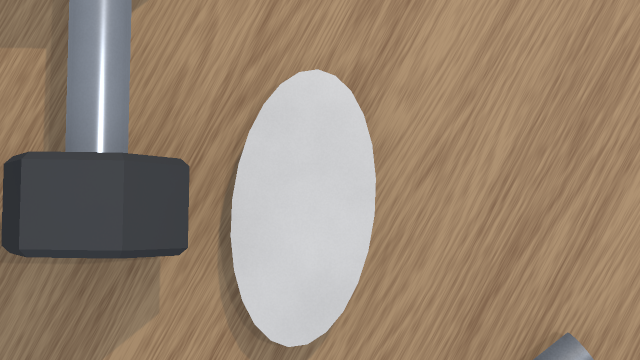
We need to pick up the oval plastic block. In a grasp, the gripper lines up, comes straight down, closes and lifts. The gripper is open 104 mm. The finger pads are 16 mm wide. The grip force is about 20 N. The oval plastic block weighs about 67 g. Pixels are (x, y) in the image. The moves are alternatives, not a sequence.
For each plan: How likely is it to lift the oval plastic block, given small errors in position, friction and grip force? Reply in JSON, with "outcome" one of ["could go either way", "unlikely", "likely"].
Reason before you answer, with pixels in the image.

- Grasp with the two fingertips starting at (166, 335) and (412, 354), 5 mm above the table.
Way in: clear.
The fingers overlap it by 8 mm from their tips.
They meet a corner or a slope.
That's too steep for friction to hold.
Answer: {"outcome": "unlikely"}

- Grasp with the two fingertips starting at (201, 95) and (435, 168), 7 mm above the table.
Way in: clear.
The fingers overlap it by 7 mm from their tips.
Width at the pads: 53 mm
Once gripped, the pads press on it about 15° from head-on.
Weight: about 67 g
Center of mass: (303, 207), 32 mm horizontally from the middle of where it's gripped
The pads can hold that.
Answer: {"outcome": "likely"}

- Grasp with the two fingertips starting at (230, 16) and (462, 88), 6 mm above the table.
Way in: clear.
Between the pads: nothing. They close 4 mm to the side of it.
Answer: {"outcome": "unlikely"}
